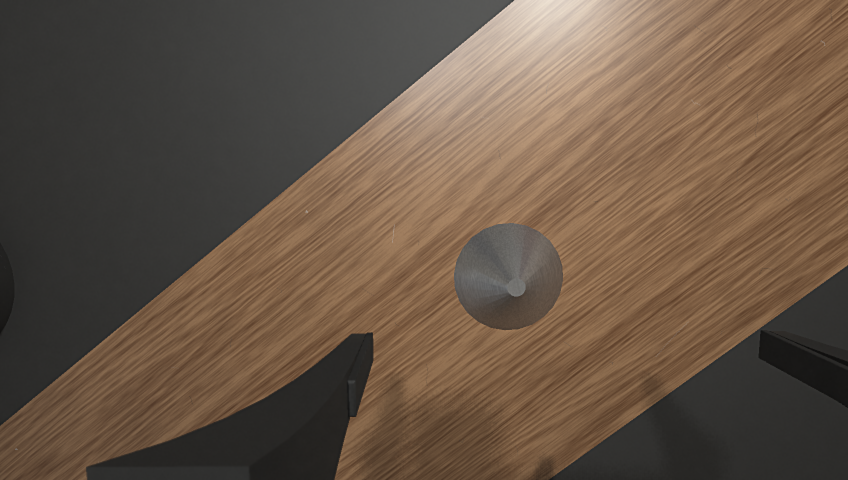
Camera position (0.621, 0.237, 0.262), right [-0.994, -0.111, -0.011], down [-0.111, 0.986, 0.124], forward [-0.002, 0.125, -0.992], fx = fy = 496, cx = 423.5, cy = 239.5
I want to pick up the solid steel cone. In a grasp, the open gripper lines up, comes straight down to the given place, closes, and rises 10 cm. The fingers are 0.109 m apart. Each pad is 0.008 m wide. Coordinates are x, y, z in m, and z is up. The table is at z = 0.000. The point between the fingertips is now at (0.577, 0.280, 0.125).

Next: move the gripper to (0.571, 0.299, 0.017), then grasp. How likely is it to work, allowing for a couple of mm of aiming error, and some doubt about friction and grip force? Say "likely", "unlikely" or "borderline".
unlikely

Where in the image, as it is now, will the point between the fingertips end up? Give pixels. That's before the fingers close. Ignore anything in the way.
(514, 311)
